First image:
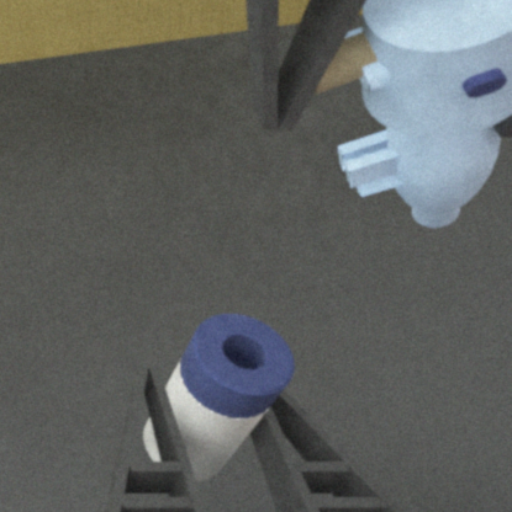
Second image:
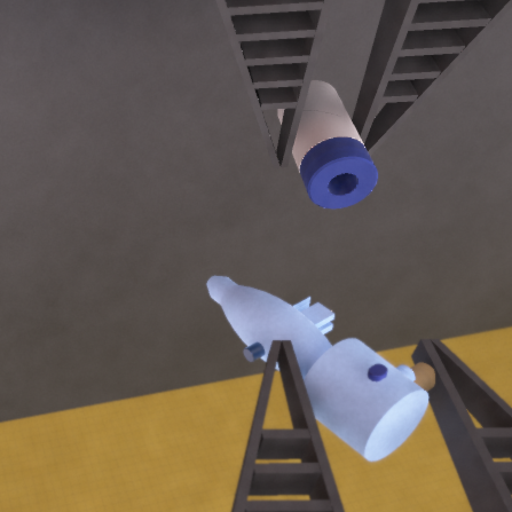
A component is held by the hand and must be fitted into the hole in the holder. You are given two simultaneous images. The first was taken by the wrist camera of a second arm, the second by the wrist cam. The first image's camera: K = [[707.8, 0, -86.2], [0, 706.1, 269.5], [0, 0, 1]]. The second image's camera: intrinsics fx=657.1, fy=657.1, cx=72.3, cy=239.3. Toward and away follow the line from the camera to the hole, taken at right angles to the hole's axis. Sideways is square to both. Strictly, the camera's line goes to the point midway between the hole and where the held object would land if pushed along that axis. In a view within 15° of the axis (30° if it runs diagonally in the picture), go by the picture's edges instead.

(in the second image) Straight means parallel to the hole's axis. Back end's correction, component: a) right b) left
b

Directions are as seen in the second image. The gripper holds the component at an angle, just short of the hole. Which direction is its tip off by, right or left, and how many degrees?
Left, 32 degrees

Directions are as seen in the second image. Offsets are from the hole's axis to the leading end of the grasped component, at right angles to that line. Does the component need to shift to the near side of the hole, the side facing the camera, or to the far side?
near

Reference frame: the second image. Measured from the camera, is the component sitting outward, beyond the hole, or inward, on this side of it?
Outward

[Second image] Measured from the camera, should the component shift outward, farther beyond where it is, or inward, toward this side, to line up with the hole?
Inward

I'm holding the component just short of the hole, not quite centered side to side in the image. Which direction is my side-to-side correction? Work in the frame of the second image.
Rightward.

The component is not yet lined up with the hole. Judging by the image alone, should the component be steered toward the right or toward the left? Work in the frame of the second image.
Toward the right

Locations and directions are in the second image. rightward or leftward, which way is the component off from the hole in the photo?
leftward
